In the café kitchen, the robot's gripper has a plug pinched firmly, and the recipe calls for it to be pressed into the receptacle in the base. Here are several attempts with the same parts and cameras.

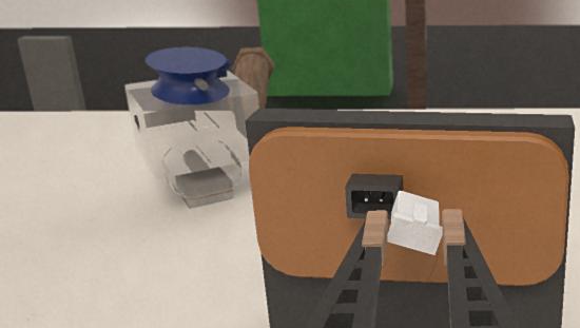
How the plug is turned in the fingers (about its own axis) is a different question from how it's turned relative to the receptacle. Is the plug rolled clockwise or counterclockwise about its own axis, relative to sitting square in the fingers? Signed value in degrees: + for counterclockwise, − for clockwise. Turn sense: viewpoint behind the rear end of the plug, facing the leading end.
-19
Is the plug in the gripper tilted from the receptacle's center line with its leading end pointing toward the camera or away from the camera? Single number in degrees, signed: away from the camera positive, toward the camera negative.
2
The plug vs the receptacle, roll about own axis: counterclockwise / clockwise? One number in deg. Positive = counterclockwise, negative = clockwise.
-19
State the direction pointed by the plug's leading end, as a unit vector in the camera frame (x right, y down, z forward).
[-0.03, -0.37, 0.93]

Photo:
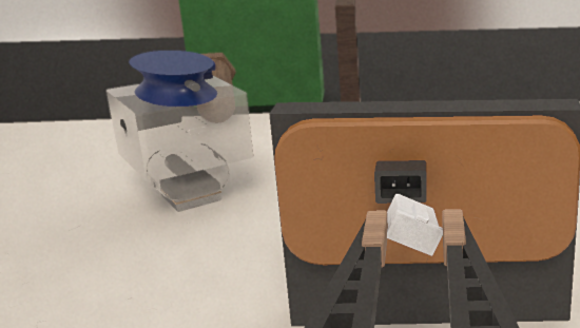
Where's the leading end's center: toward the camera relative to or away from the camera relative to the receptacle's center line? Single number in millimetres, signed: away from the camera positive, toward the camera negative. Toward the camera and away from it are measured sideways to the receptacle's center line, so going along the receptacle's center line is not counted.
2
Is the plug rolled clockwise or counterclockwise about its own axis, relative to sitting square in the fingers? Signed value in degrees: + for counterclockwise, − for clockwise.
-26
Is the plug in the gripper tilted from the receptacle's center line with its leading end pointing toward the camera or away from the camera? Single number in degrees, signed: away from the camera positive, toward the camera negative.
7
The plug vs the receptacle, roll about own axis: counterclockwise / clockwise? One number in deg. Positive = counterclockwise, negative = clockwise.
-26
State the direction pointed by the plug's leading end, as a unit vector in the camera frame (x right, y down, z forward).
[-0.12, -0.26, 0.96]

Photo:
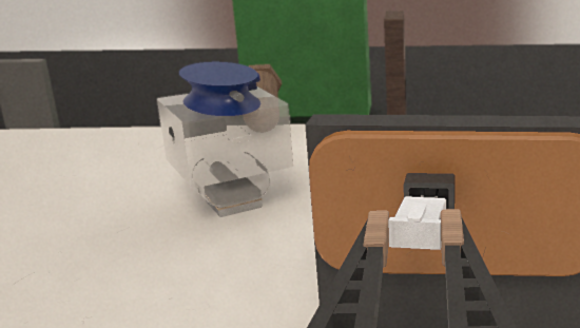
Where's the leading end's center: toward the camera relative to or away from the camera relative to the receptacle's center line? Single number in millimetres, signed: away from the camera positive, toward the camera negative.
-4
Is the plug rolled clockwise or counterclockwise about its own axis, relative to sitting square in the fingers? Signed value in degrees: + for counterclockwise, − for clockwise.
0
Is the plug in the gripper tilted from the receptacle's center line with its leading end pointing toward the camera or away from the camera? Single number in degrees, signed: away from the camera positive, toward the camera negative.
1
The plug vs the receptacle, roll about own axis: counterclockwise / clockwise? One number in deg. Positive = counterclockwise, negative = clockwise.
0
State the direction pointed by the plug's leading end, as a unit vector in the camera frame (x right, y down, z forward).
[0.12, -0.32, 0.94]

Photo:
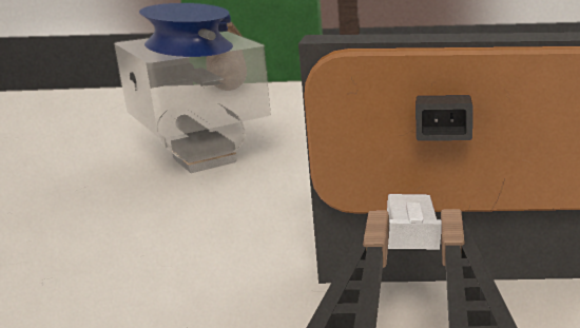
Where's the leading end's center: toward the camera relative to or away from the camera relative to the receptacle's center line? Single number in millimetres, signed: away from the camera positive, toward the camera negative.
23
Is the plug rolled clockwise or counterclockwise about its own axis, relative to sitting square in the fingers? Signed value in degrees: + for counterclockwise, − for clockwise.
-6
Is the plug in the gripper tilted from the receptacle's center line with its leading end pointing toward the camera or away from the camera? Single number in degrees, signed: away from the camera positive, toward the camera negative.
-2
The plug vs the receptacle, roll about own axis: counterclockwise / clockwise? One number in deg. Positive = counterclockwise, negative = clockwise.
-6
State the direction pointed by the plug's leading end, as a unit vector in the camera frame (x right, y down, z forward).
[-0.15, -0.40, 0.91]

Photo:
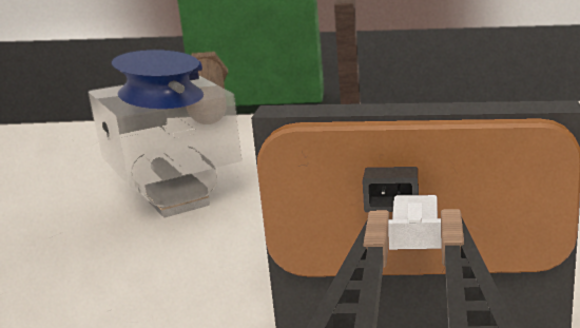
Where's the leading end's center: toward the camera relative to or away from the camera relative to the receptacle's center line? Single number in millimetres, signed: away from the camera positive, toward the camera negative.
3
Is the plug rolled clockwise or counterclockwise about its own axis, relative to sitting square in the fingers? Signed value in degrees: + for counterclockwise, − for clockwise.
0
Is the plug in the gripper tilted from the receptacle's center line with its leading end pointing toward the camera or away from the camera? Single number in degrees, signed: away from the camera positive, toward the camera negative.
0
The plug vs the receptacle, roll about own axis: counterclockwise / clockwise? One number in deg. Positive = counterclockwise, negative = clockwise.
0
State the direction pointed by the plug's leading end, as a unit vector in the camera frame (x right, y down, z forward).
[-0.03, -0.37, 0.93]
